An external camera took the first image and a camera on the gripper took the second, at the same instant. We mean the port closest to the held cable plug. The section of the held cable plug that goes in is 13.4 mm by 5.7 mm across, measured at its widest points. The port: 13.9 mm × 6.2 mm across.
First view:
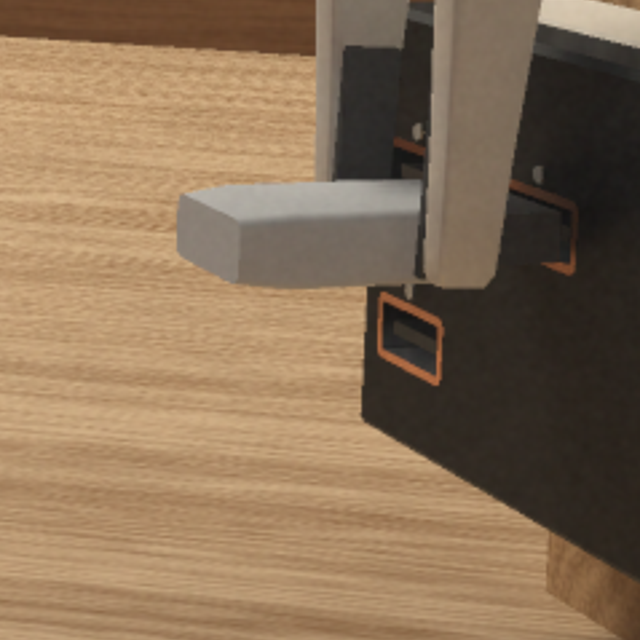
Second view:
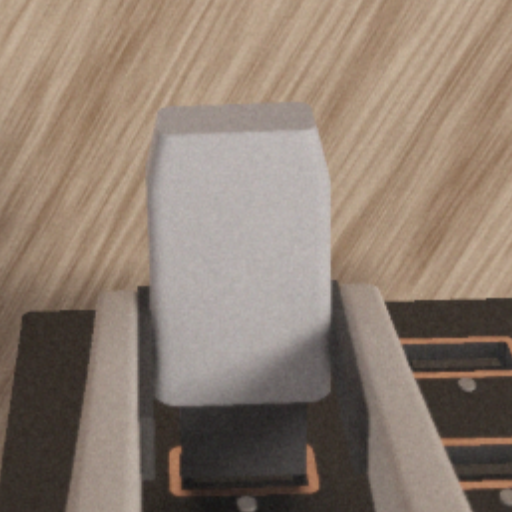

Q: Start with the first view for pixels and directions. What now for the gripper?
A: It's lined up and straight, so push it straight in.

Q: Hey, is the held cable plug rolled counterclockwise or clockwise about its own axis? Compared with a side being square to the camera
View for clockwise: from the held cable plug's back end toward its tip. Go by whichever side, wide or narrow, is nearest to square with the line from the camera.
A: Clockwise

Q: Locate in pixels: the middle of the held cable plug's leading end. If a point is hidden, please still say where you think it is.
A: (528, 225)

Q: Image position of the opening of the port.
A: (537, 225)

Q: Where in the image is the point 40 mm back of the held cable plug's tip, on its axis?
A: (211, 238)

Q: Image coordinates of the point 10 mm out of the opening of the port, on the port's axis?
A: (461, 228)

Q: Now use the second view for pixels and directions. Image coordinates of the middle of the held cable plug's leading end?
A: (242, 460)

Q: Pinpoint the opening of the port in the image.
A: (242, 469)

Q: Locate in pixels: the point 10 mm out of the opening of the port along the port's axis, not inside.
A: (241, 389)

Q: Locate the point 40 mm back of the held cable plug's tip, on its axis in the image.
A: (235, 122)

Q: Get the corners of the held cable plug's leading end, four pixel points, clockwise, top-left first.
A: (180, 446), (301, 442), (307, 475), (182, 480)

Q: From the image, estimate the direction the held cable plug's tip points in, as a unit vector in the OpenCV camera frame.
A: [0.04, 0.96, 0.26]

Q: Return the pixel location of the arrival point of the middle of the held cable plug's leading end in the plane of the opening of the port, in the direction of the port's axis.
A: (242, 470)

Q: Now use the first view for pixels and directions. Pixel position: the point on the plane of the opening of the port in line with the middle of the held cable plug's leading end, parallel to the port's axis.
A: (537, 224)
